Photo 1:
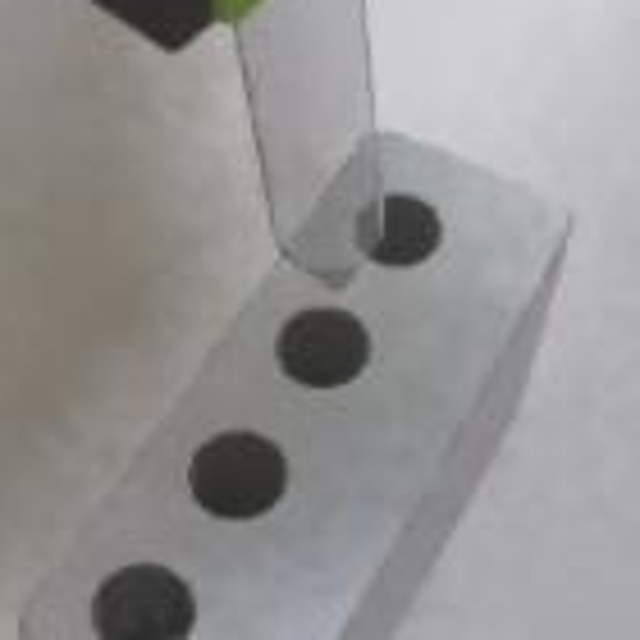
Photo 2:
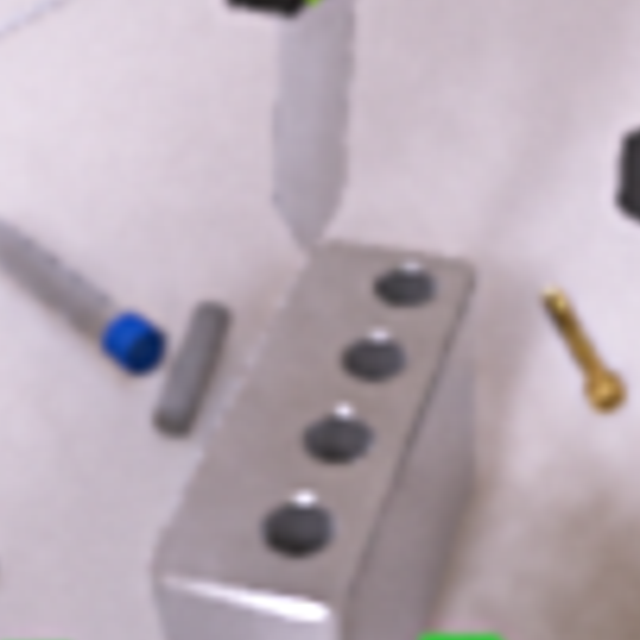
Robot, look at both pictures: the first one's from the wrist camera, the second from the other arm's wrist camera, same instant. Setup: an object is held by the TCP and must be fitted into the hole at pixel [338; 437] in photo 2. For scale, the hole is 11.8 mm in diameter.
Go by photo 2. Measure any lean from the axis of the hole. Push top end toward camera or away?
away
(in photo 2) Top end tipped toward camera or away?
toward
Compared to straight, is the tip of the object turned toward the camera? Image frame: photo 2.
No
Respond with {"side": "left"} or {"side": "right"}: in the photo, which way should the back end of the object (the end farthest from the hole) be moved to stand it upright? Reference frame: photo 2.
{"side": "left"}
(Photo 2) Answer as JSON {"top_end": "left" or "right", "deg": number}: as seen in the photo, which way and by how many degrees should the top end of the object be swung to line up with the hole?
{"top_end": "left", "deg": 5}
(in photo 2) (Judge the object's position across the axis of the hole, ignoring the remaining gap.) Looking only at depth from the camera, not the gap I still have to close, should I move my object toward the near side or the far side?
Toward the near side.
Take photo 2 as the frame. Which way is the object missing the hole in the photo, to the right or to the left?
It's missing it to the left.
